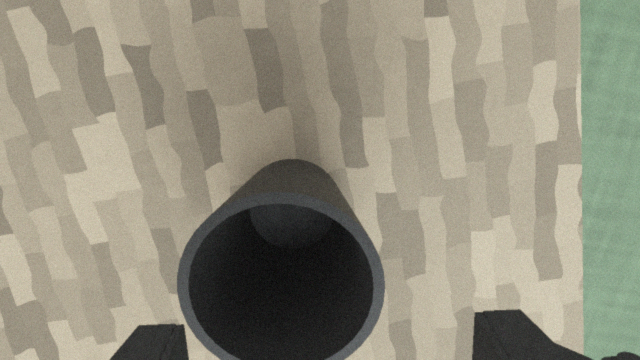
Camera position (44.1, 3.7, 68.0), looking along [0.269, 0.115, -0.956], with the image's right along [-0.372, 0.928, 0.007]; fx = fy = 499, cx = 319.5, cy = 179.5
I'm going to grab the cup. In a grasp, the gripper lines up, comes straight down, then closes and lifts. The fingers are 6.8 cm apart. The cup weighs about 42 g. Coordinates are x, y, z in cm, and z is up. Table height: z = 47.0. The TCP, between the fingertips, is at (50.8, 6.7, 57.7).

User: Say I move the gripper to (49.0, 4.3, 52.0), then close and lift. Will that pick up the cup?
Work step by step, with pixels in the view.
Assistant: Open fingertips: (179, 182) and (382, 173)
Their height above the table: 5.0 cm
Way in: clear.
The fingers overlap it by 2.4 cm from their tips.
They meet a corner or a slope.
That's too steep for friction to hold.
Answer: No.
